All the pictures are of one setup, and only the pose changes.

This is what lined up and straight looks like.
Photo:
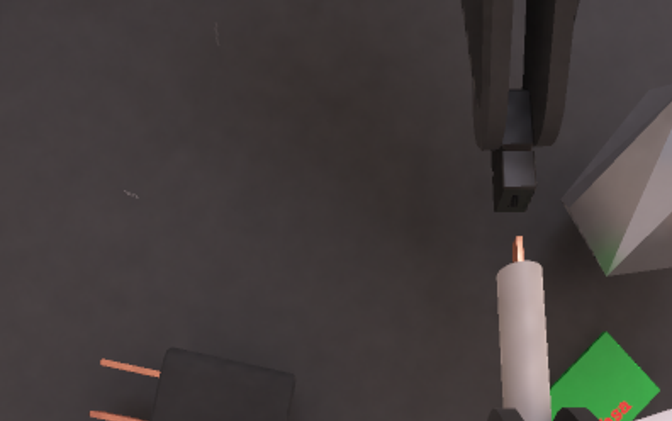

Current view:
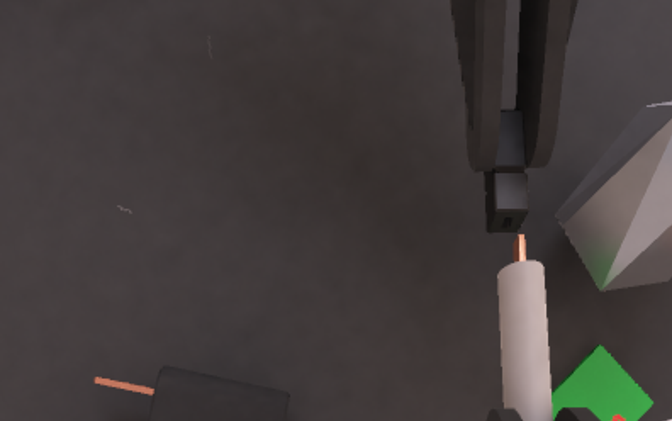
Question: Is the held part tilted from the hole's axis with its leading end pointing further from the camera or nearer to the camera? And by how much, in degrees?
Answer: 0.0°

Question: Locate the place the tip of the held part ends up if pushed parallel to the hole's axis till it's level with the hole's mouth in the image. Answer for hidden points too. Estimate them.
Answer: (517, 219)

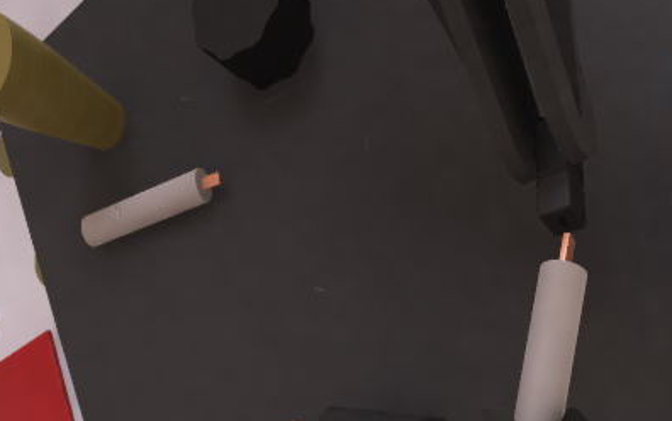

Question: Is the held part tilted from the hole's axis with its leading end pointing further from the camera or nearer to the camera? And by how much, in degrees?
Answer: nearer, 4.7°

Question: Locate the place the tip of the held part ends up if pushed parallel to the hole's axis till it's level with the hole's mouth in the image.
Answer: (568, 212)

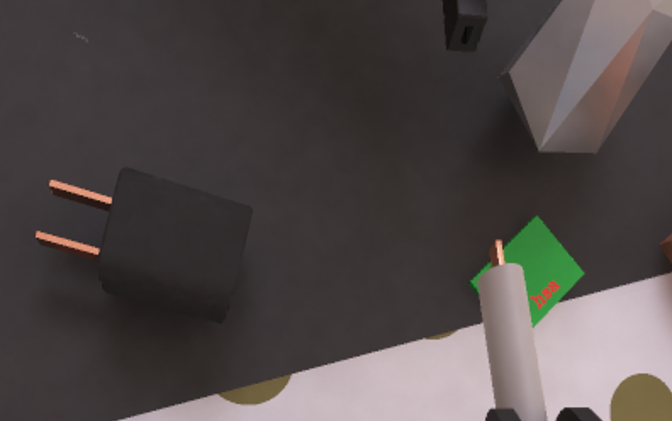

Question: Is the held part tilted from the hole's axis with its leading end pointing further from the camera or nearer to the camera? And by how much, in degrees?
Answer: nearer, 1.4°

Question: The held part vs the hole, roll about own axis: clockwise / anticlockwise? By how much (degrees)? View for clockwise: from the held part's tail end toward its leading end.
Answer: clockwise, 0.2°

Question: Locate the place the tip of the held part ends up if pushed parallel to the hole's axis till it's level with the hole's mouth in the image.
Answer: (476, 40)

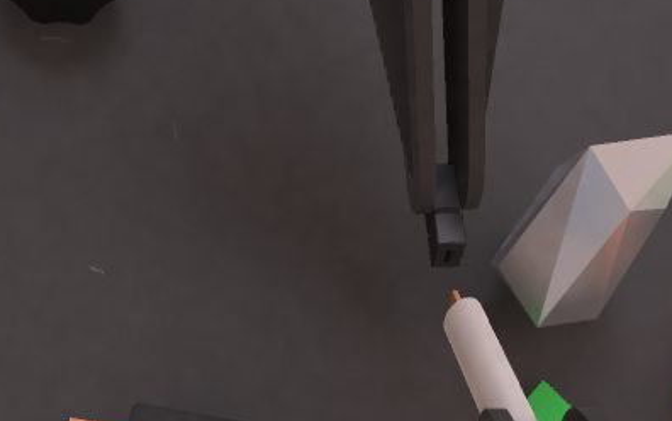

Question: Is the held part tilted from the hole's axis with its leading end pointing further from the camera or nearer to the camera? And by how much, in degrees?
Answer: further, 16.6°

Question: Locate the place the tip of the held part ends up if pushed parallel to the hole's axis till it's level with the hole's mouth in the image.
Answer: (448, 260)

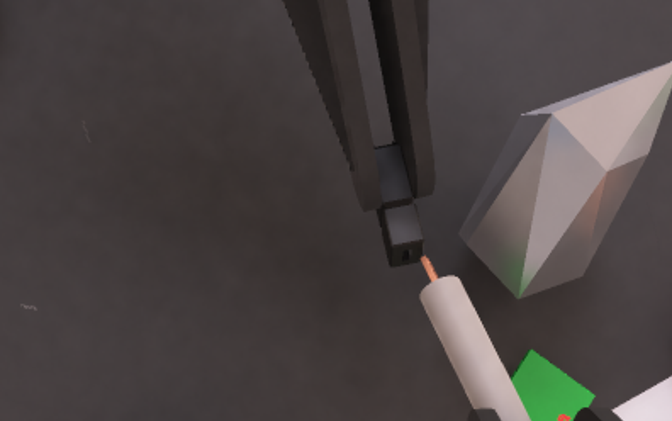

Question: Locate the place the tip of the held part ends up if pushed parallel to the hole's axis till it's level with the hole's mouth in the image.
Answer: (423, 252)
